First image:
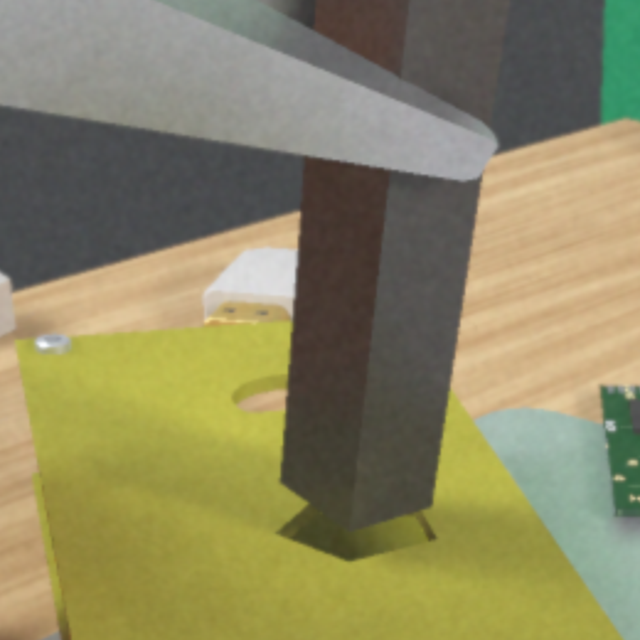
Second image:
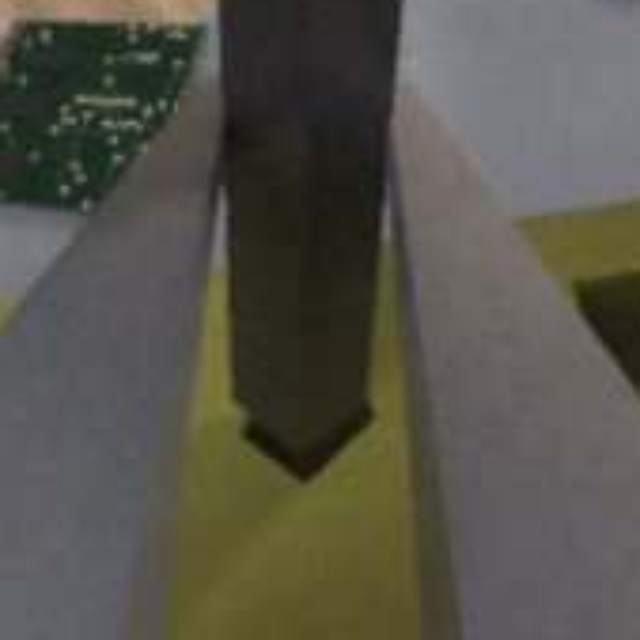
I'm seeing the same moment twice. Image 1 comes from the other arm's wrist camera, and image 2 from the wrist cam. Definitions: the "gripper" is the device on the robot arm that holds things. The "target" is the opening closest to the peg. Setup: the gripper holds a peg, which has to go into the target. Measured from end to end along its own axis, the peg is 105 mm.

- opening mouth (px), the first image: (358, 525)
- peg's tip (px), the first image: (358, 481)
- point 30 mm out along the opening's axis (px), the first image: (351, 301)
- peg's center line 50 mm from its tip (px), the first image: (398, 136)
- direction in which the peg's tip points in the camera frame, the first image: [-0.18, 0.66, 0.73]
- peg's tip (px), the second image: (299, 380)
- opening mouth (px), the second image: (307, 402)
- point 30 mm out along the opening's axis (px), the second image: (238, 300)
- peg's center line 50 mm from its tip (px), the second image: (305, 160)
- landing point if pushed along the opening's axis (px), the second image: (313, 401)
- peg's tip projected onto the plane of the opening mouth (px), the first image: (360, 528)
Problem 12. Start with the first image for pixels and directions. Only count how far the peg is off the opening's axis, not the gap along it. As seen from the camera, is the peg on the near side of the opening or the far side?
near
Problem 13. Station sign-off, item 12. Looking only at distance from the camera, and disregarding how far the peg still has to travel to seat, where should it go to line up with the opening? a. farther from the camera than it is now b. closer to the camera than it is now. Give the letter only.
a
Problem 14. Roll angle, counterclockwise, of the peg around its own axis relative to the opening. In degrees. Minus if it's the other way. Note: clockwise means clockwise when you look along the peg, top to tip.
0
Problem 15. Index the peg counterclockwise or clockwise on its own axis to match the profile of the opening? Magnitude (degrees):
0 degrees
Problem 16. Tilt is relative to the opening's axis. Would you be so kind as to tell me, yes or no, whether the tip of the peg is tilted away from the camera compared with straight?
Yes
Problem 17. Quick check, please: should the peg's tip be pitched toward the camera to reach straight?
Yes
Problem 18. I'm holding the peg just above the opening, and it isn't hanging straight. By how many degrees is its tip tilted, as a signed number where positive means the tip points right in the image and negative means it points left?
-6°
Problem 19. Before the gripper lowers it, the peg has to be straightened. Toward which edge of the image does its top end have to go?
Left
